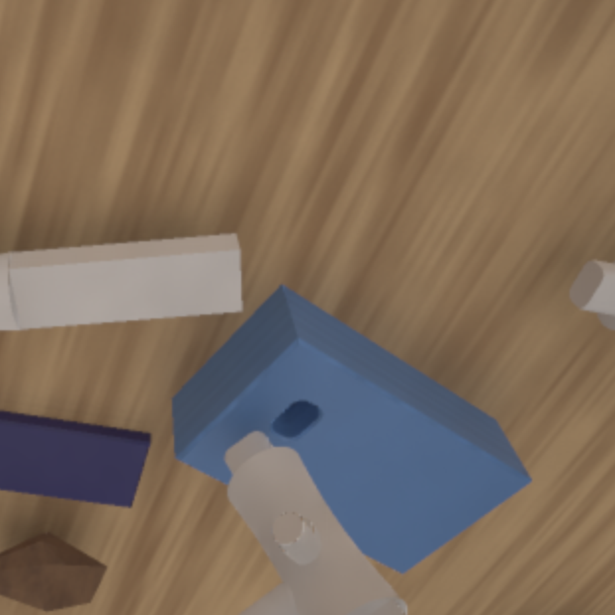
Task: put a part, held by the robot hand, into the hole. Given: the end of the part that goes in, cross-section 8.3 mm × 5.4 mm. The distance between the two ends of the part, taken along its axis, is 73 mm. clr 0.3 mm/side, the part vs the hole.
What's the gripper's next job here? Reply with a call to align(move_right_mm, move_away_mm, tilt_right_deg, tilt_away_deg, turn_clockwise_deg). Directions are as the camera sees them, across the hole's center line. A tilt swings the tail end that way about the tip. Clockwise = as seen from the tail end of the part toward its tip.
align(9.5, -0.6, -18, -1, -23)
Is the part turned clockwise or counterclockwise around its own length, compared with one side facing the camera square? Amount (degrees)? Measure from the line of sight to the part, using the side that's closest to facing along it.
Counterclockwise, 5 deg
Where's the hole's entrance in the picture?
(296, 421)
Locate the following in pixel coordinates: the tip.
(246, 449)
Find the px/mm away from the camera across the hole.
4.1
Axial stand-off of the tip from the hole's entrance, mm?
3.7 mm
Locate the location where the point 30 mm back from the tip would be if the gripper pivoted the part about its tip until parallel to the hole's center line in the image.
(274, 613)
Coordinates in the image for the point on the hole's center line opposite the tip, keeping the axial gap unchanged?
(300, 436)
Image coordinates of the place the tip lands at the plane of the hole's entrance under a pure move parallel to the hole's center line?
(243, 433)
